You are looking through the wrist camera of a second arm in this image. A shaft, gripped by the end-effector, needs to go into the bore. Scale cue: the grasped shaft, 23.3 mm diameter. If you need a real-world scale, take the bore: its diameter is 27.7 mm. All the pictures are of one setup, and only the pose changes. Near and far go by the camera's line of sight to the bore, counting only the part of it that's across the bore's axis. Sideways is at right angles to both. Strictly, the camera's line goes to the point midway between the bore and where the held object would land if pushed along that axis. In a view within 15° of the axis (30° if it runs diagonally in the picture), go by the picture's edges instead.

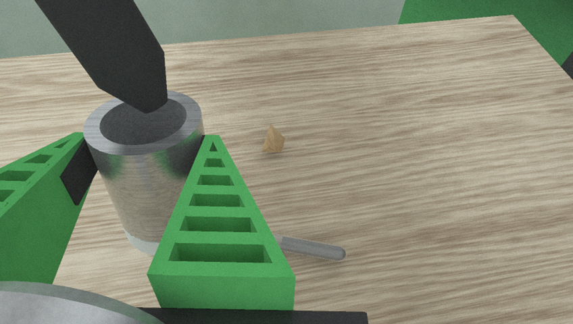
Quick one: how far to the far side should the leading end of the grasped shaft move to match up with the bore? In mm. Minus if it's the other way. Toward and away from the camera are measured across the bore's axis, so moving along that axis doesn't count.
-3.0
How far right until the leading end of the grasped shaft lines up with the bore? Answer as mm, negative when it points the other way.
-4.7
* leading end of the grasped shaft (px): [155, 106]
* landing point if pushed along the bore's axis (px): [157, 111]

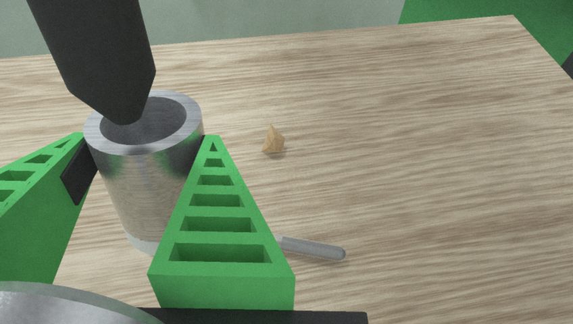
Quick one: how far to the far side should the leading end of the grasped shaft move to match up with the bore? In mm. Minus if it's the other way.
7.5
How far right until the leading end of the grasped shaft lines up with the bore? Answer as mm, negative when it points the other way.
4.8
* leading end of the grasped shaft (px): [126, 115]
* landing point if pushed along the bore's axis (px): [132, 135]

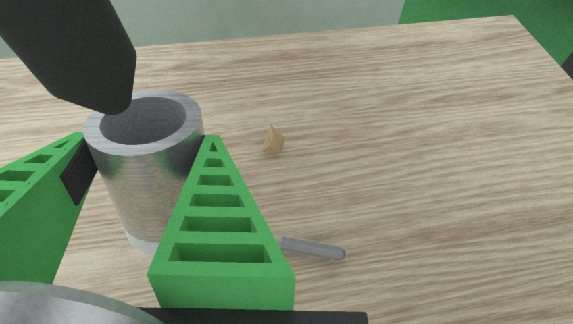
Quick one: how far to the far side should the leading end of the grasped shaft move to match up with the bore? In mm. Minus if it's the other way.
10.1
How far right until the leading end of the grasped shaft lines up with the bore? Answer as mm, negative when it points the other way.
6.5
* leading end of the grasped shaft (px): [115, 103]
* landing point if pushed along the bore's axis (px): [128, 141]

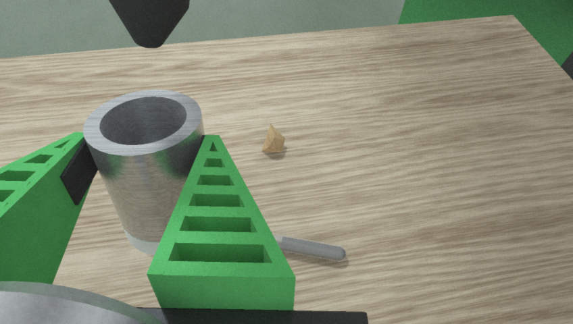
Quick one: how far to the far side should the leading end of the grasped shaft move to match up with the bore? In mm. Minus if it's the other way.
-11.8
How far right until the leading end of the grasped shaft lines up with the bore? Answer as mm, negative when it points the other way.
-7.4
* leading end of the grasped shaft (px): [148, 40]
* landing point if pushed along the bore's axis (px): [161, 96]

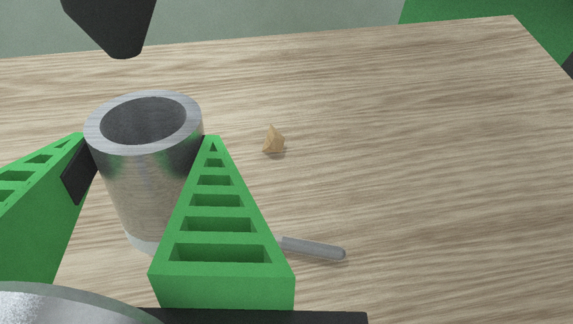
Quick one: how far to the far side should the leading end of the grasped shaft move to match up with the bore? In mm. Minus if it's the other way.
0.0
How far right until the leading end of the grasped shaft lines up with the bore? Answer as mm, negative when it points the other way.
0.0
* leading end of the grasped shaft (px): [125, 52]
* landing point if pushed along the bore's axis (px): [144, 118]

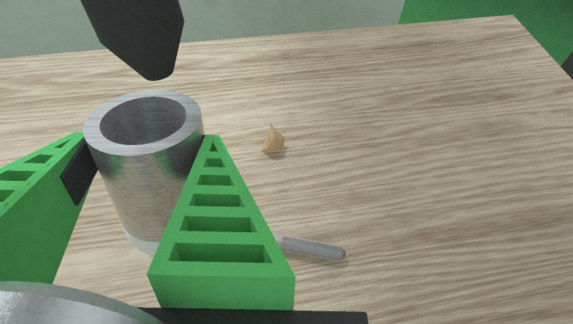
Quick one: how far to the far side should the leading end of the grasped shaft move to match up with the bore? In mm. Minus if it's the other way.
3.3
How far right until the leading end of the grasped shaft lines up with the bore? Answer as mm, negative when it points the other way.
-7.7
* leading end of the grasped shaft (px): [158, 72]
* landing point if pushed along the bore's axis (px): [169, 119]

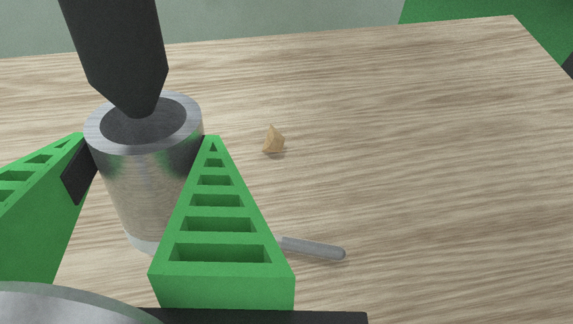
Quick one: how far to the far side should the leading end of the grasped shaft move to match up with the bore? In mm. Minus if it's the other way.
-0.3
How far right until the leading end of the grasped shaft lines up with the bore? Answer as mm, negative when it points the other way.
0.5
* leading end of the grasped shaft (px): [140, 111]
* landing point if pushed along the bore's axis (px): [142, 118]

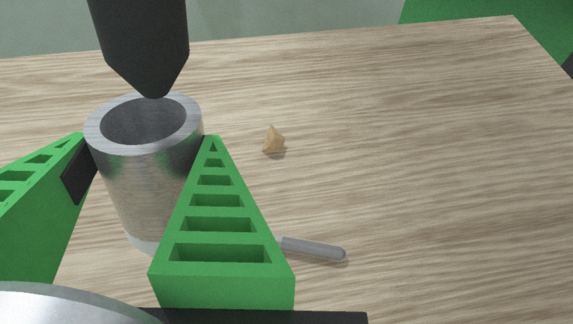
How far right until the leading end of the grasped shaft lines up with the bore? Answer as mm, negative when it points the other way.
-5.5
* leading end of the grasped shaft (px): [154, 89]
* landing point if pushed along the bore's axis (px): [162, 118]
